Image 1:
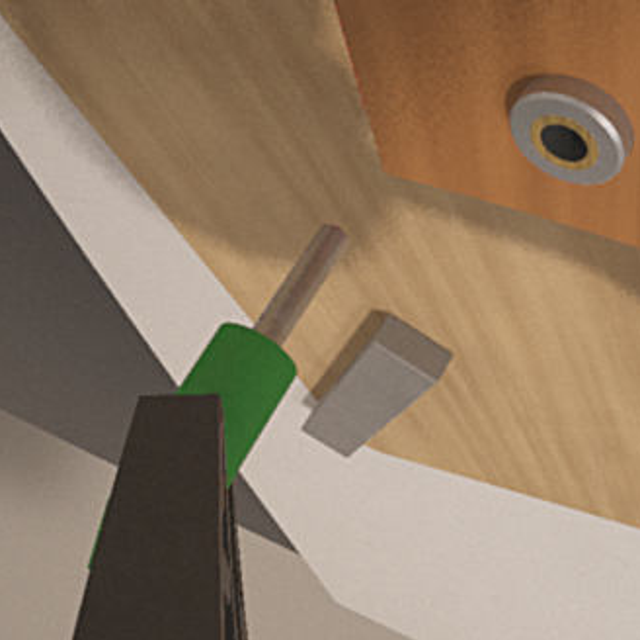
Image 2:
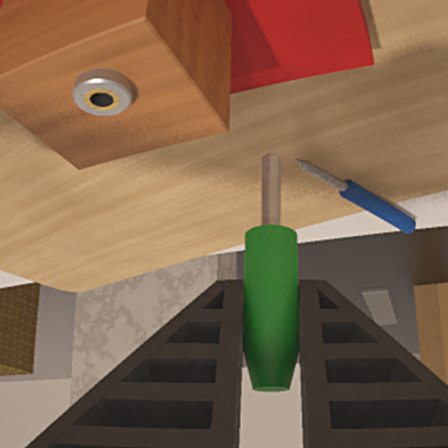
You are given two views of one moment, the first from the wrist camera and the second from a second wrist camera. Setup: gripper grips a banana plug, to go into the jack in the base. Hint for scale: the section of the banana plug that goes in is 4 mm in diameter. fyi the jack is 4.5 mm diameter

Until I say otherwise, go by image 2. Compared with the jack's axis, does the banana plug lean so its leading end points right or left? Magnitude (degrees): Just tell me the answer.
right, 1 degree
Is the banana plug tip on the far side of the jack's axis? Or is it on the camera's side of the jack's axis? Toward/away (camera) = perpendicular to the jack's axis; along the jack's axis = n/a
far side
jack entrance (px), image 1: [564, 142]
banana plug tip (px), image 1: [337, 232]
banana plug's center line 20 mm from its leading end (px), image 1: [248, 365]
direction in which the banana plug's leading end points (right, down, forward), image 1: [0.45, -0.85, 0.28]
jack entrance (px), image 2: [101, 99]
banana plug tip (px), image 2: [271, 156]
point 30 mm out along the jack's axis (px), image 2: [81, 251]
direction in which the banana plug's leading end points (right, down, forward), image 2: [0.00, -0.96, 0.27]
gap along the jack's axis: 0.0015 m
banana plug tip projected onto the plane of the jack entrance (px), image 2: [271, 150]
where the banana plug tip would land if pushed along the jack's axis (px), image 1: [343, 223]
